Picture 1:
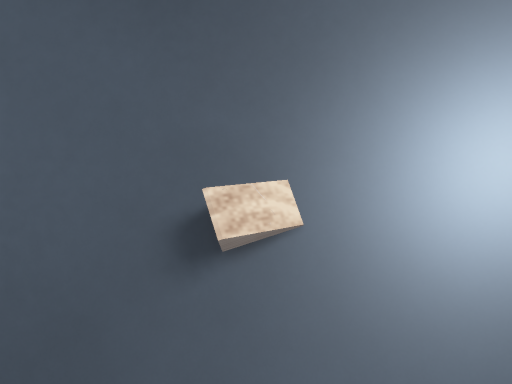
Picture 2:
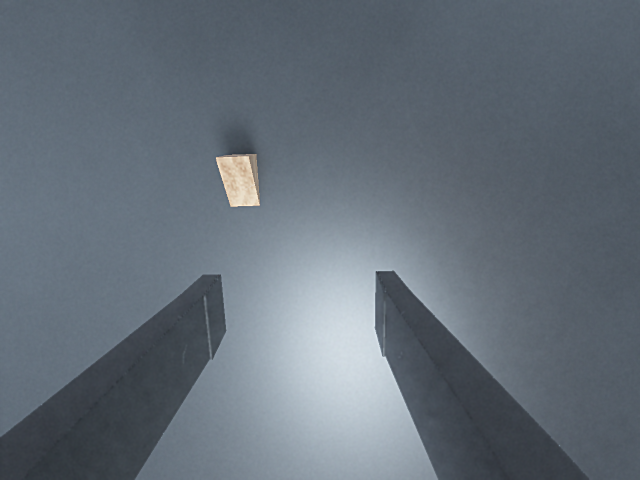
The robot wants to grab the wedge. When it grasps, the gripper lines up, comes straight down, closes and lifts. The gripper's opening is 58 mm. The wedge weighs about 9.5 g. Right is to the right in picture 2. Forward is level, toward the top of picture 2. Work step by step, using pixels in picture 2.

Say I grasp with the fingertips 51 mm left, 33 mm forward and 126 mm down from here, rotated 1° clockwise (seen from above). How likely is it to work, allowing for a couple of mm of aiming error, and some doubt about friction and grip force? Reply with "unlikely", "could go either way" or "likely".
Open fingertips: (189, 177) and (276, 177)
Their height above the table: 41 mm
Way in: clear.
Between the pads: nothing. They close 10 mm short of it.
Answer: unlikely
